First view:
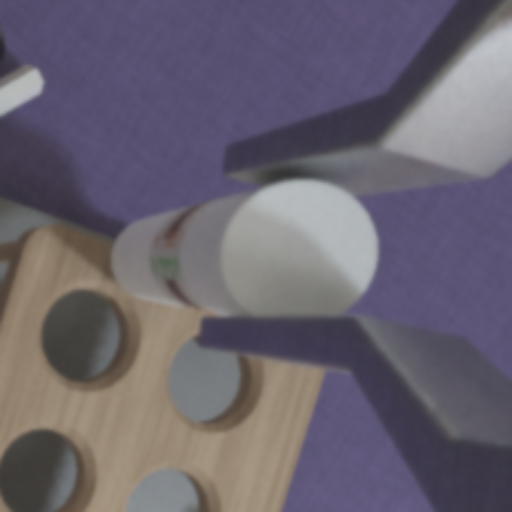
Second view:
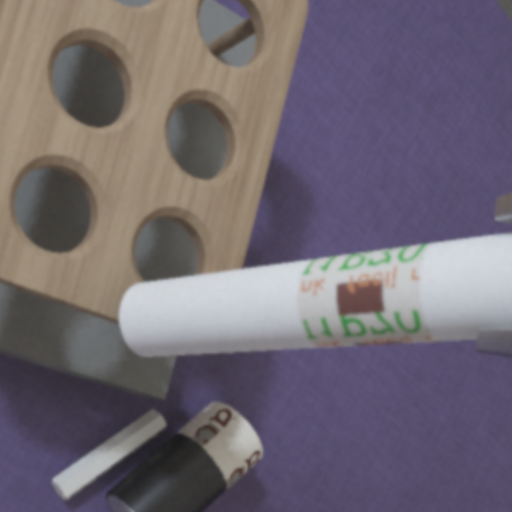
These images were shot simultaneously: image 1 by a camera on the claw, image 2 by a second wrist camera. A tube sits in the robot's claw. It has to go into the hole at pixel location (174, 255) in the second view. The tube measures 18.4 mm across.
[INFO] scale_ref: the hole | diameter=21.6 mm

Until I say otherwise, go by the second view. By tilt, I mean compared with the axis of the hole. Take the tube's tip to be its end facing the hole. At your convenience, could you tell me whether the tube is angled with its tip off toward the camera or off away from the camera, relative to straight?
Toward

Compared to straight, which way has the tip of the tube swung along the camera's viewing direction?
Toward the camera

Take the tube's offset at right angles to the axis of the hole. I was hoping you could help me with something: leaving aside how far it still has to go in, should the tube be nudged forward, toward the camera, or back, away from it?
back

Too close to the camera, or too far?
Too close.

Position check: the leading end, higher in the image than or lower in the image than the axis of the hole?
lower

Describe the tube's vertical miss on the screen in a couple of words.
Too far down
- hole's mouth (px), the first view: x=89, y=335
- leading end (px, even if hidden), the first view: x=153, y=258
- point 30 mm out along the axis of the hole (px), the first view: x=161, y=340
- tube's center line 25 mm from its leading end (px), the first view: x=175, y=257
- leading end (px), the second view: x=142, y=320
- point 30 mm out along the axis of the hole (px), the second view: x=238, y=241
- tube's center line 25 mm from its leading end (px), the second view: x=222, y=312
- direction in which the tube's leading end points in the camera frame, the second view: [-0.76, 0.03, 0.65]
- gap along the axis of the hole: 5 mm
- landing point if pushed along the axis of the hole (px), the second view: x=133, y=320
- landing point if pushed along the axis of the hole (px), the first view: x=141, y=259

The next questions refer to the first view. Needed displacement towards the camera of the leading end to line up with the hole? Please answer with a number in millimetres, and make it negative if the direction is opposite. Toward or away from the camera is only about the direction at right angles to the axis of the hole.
13

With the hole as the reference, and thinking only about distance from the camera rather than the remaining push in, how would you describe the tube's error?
Further from the camera than the target

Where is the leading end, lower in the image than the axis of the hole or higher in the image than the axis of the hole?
higher
